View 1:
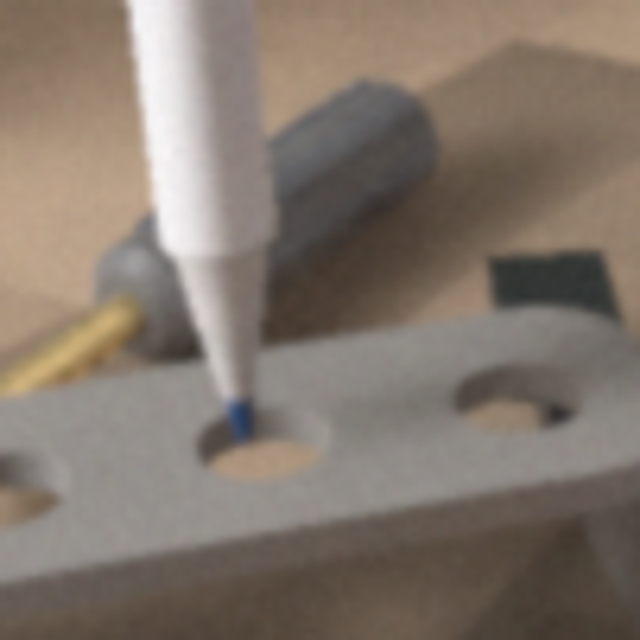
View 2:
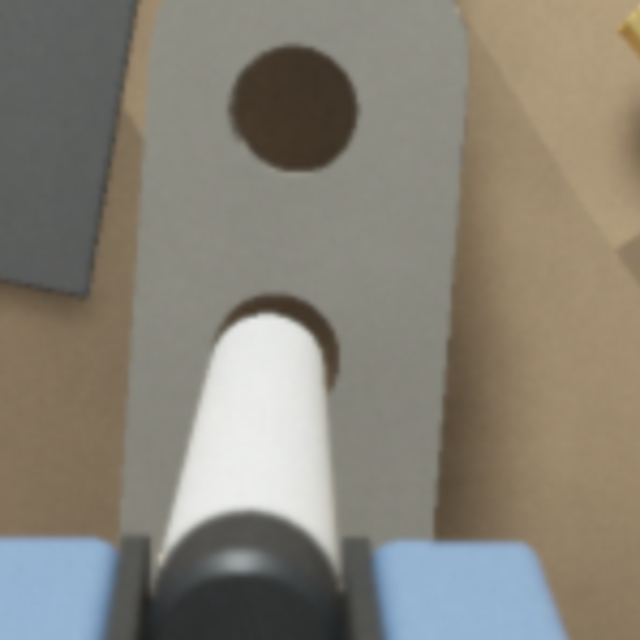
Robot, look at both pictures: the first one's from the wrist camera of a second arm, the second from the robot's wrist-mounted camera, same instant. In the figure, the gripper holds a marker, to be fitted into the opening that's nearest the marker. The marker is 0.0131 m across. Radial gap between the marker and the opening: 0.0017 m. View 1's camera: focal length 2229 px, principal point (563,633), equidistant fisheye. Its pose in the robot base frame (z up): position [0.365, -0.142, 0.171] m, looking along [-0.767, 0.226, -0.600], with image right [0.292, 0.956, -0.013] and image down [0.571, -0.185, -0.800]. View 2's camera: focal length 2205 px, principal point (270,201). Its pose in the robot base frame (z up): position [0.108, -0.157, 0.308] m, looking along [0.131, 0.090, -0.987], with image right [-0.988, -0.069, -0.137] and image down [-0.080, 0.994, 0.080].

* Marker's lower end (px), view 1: (245,443)
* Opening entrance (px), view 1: (264,441)
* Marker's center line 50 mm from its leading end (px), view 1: (194,27)
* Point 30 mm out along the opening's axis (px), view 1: (241,211)
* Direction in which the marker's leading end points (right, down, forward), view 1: [0.06, 0.86, 0.50]
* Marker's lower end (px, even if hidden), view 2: (270,340)
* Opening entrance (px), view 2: (275,357)
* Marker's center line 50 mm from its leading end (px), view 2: (263,409)
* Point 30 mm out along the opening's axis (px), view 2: (240,397)
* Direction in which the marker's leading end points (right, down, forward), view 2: [0.01, -0.08, 1.00]
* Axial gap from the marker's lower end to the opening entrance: 0.0007 m
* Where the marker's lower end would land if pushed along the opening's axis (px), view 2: (270,339)
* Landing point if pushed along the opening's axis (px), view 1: (246,448)
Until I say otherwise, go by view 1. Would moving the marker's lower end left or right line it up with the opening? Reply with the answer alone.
Right
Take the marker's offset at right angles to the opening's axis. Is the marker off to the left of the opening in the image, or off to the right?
It's off to the left.
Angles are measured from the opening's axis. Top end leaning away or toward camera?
away
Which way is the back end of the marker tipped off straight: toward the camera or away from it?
The back end is tipped away from the camera.
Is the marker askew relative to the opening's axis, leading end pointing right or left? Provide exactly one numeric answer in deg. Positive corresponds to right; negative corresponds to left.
1
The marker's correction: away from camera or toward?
Away from the camera.
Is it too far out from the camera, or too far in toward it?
Too far in toward the camera, 1.1 mm.
